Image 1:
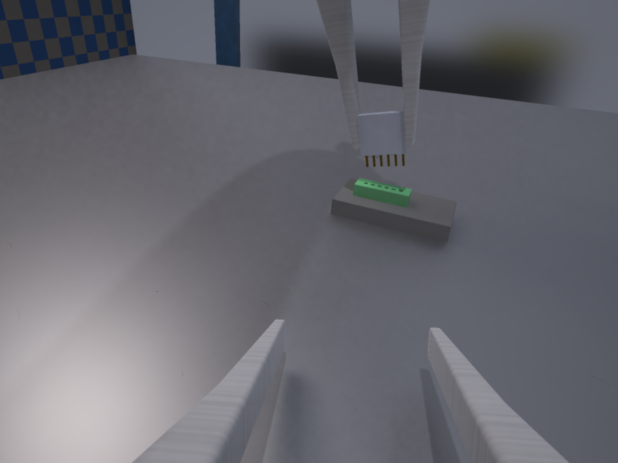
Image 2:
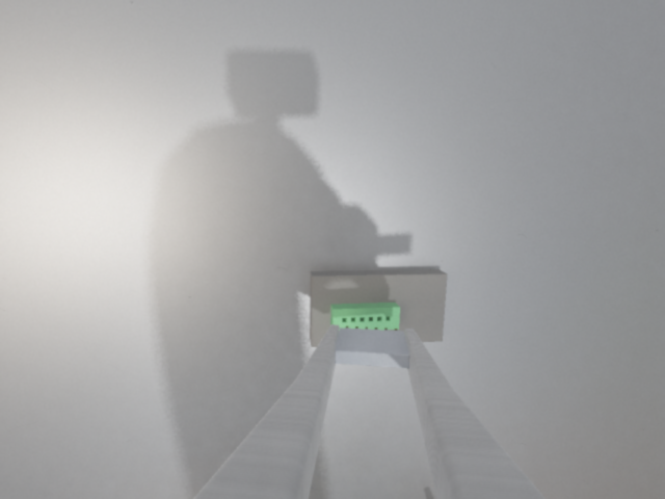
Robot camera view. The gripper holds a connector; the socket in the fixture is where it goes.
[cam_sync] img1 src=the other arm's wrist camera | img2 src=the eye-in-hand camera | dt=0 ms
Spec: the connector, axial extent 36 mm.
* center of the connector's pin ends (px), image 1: (385,166)
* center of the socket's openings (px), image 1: (383,186)
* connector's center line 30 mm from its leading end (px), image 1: (382,122)
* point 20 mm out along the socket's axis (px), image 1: (387,160)
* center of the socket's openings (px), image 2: (366,319)
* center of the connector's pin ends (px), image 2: (371,328)
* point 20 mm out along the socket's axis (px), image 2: (375,333)
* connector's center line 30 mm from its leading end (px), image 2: (371,353)
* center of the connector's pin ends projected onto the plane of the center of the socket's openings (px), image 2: (364,318)
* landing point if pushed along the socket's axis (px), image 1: (381,186)
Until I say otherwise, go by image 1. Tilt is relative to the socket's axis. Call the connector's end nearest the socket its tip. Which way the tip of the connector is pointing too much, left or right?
It points too much to the right.
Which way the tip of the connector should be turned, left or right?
It should be turned to the left.
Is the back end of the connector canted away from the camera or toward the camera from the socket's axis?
away
